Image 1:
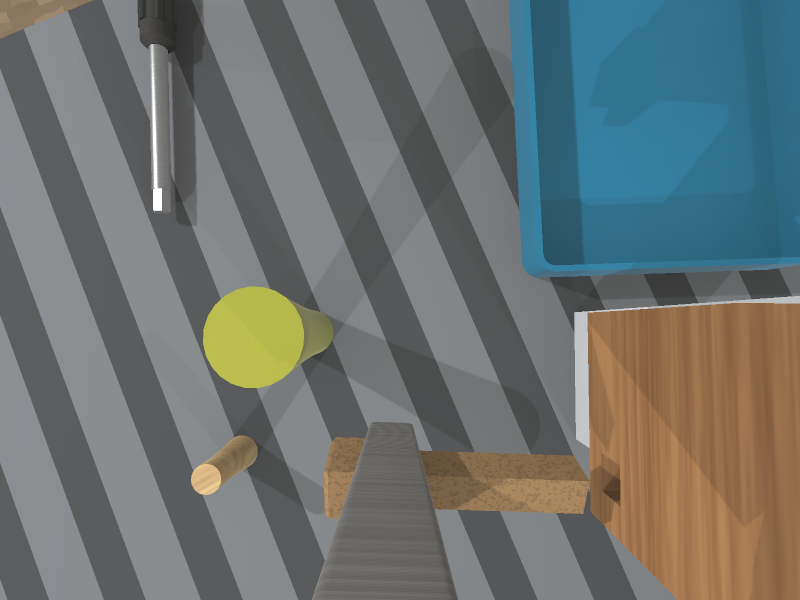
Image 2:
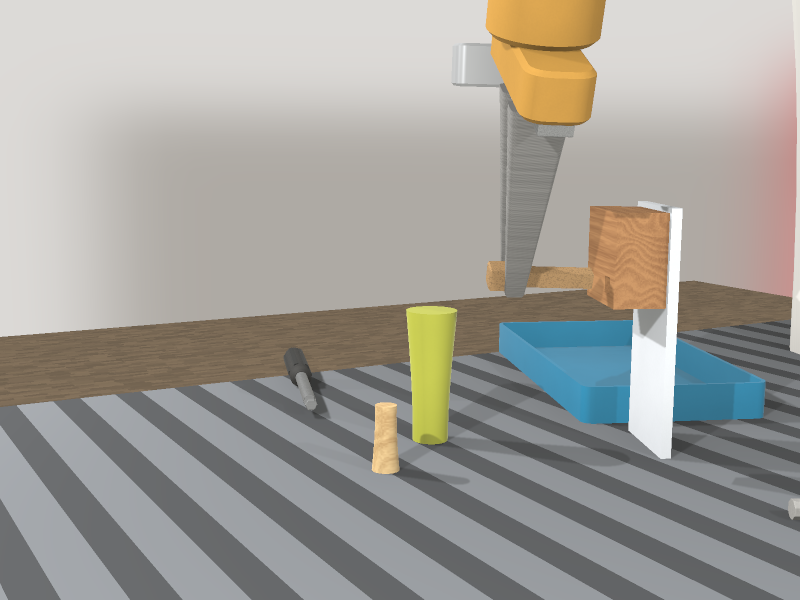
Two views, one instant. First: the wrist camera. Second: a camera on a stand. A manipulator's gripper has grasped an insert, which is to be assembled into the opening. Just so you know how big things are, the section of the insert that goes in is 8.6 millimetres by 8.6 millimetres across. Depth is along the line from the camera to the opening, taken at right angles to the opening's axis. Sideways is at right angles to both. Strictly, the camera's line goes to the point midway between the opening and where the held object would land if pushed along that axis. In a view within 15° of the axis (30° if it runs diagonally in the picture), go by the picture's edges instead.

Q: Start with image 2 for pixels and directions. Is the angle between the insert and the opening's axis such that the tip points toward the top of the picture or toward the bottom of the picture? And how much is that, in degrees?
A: 2° down
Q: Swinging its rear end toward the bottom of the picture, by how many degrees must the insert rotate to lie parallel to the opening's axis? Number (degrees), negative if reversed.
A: 2
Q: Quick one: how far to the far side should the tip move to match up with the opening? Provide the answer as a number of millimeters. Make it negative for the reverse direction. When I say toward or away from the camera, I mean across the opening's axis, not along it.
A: 0
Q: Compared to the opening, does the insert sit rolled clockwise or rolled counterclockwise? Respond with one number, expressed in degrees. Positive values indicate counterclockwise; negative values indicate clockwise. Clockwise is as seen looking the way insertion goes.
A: -20
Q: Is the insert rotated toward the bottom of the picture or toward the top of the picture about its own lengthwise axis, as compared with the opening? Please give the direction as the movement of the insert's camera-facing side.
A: down
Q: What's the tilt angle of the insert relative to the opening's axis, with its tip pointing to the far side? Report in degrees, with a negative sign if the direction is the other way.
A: -1
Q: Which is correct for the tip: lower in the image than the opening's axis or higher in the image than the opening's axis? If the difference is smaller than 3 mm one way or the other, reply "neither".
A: higher
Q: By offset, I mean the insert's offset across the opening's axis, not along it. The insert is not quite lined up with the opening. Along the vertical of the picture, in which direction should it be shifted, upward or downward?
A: Downward
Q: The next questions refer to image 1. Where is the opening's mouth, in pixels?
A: (610, 478)
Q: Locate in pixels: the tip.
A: (578, 483)
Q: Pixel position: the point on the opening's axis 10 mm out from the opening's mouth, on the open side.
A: (567, 478)
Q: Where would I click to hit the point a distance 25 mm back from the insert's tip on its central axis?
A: (468, 480)
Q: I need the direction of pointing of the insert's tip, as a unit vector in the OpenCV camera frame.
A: [1.00, 0.04, 0.01]
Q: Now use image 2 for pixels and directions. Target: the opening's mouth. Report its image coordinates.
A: (607, 284)
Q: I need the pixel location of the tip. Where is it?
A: (591, 278)
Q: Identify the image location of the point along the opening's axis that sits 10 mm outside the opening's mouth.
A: (589, 285)
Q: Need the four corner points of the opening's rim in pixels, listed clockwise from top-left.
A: (605, 275), (610, 277), (609, 294), (604, 291)
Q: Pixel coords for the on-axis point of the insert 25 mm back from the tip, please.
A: (545, 277)
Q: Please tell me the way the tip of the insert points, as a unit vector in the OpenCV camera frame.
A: [1.00, 0.02, 0.08]
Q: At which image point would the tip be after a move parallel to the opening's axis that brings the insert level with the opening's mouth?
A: (607, 278)
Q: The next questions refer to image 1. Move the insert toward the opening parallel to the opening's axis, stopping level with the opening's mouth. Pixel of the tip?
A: (618, 484)
